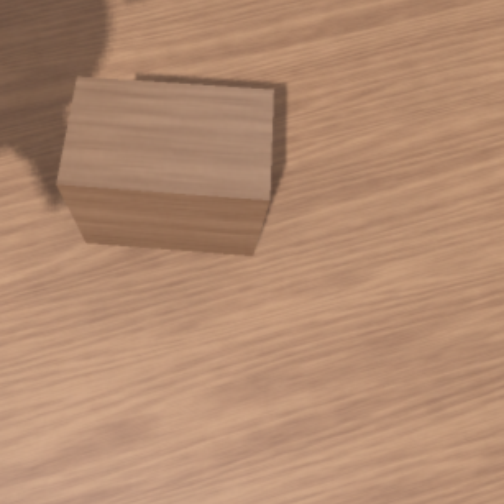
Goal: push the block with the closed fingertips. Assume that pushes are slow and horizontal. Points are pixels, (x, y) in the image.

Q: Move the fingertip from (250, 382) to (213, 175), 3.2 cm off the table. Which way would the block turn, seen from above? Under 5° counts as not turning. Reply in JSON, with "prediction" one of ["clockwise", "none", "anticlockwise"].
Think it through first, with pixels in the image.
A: In the image, it goes mostly up.
The center of mass is at (171, 173). Projected to the push's height, it's at (170, 162).
The push's line passes right of the center of mass.
Pushing up, right of the center of mass, turns it counterclockwise.
Answer: {"prediction": "anticlockwise"}
